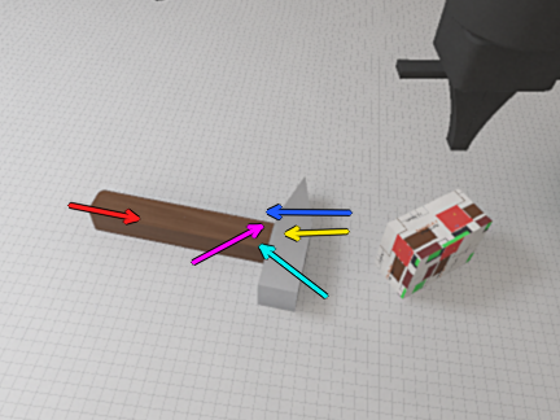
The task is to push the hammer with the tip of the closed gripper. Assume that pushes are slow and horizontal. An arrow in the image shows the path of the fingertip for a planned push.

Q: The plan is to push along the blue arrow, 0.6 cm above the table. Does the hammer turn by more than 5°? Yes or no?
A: Yes
